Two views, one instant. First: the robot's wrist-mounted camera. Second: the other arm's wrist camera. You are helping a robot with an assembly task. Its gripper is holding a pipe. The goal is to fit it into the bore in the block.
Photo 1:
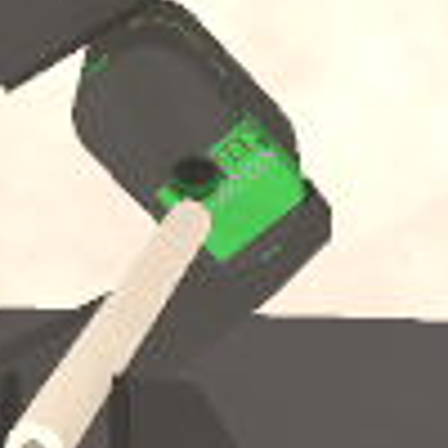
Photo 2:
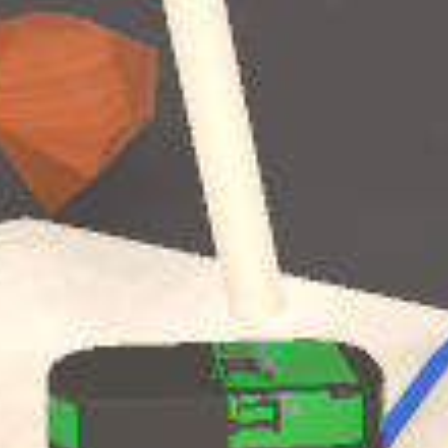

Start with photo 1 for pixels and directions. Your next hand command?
Swing the pipe's rear end 12.2° right and 5.1° to the far side, pivoting on its tip. Shift the pipe 0.7 mm right and 2.9 mm to the near side. Then guide it straight in.
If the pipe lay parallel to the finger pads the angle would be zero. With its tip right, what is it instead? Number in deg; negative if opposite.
16.2
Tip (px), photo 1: (189, 221)
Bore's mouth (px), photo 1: (195, 180)
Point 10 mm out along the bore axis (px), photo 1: (194, 208)
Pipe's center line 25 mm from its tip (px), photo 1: (147, 284)
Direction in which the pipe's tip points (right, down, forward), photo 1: [0.27, -0.18, 0.95]
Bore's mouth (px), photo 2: (240, 369)
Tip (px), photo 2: (258, 309)
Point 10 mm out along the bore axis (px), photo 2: (240, 286)
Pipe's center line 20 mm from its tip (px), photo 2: (224, 145)
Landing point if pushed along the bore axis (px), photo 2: (257, 376)
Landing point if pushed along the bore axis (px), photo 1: (190, 198)
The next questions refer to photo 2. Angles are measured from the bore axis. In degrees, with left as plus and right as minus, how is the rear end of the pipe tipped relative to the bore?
+11.2°
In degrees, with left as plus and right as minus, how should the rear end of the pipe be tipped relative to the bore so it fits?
-11.2°
